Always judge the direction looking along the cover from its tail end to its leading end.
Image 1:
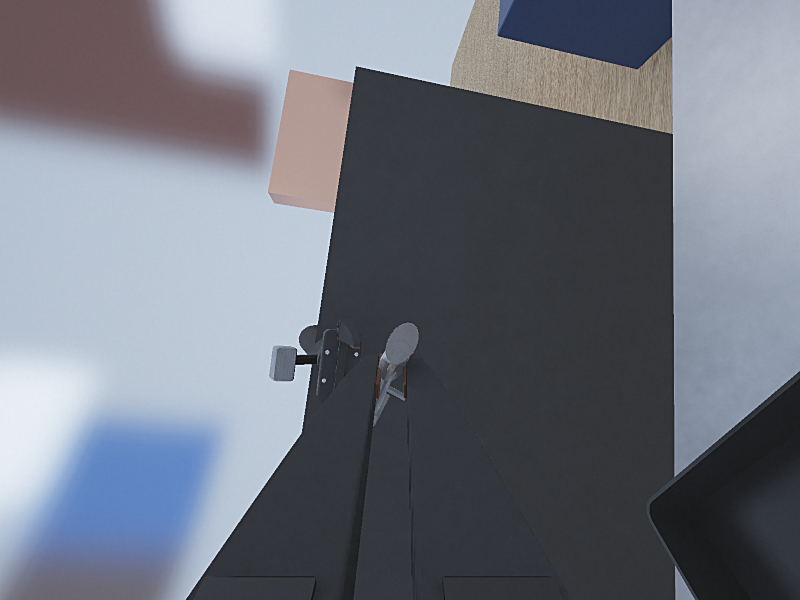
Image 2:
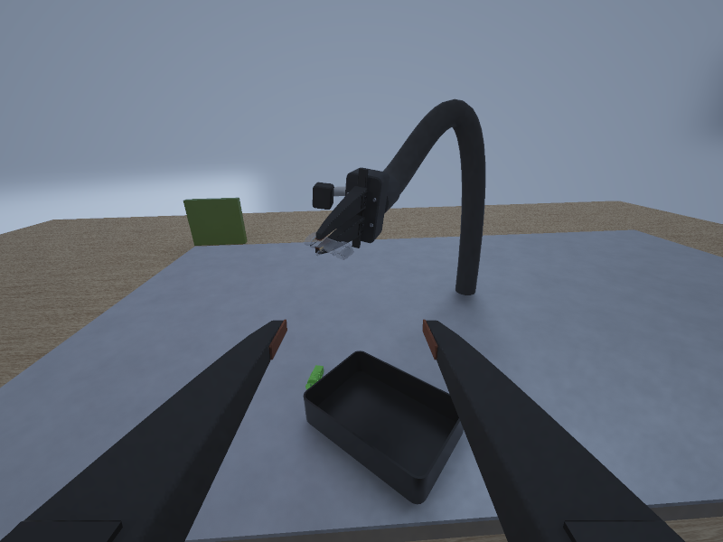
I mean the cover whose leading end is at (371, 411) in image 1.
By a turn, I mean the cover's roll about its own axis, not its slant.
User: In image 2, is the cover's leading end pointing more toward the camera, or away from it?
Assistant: Toward
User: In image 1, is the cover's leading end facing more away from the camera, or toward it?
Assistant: Away
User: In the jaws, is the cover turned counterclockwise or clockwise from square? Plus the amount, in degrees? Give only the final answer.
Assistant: 24° clockwise
